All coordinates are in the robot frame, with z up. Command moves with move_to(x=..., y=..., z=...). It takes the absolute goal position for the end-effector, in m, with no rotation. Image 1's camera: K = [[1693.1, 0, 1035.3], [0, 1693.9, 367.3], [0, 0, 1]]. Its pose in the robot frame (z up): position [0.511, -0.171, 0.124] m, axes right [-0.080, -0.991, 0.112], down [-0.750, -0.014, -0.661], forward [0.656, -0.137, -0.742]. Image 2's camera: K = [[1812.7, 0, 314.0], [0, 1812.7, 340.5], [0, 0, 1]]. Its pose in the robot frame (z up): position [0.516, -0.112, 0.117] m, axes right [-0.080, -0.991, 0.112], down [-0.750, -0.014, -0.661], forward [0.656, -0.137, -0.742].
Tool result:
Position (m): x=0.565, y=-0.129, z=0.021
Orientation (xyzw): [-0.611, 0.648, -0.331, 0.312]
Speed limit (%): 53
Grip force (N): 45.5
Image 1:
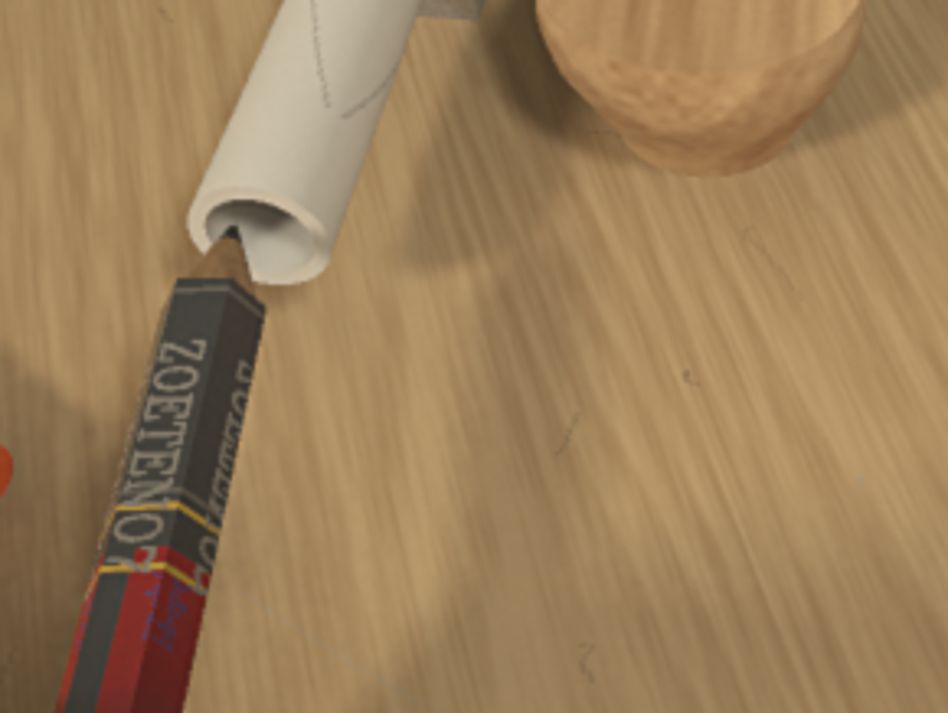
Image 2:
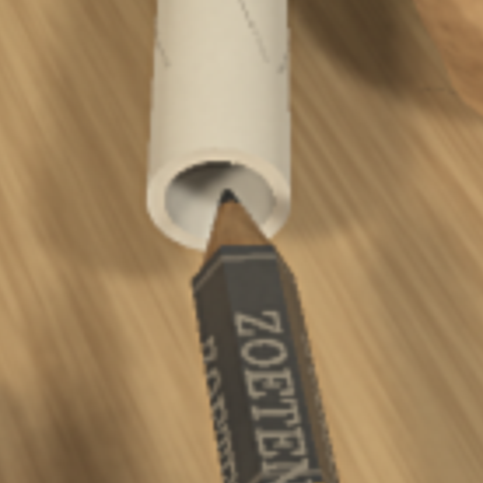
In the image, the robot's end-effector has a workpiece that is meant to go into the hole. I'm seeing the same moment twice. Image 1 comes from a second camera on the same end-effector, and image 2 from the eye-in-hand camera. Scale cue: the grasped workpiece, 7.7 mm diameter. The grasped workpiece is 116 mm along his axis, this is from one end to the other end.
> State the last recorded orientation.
[-0.611, 0.648, -0.331, 0.312]
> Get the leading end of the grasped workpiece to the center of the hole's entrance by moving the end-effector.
move_to(x=0.569, y=-0.129, z=0.016)
